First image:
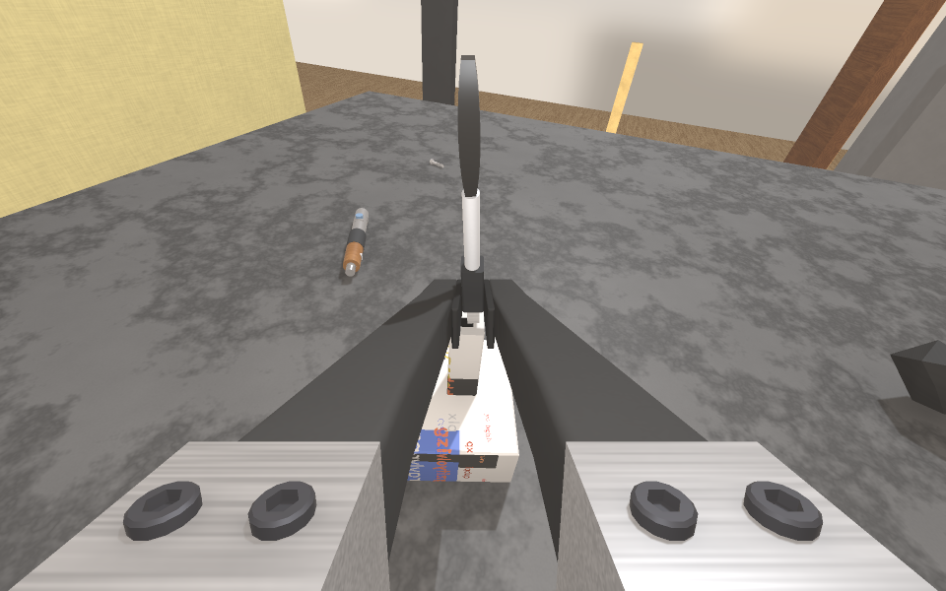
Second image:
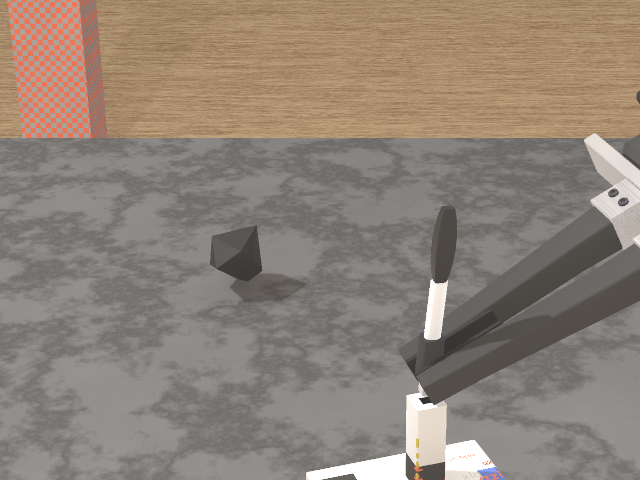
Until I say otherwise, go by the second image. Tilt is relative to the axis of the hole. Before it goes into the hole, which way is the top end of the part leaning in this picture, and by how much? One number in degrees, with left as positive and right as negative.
-5°

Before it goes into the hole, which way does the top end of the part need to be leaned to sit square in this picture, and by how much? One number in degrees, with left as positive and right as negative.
5°

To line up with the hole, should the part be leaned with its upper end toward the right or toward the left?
Its upper end should be leaned toward the left.

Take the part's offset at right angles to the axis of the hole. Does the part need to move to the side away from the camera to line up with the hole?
No

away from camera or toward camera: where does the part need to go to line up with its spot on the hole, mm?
toward camera, 2.1 mm

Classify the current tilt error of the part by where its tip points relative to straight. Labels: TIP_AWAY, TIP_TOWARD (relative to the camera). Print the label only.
TIP_AWAY

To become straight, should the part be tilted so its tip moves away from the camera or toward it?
It should be tilted so its tip moves toward the camera.
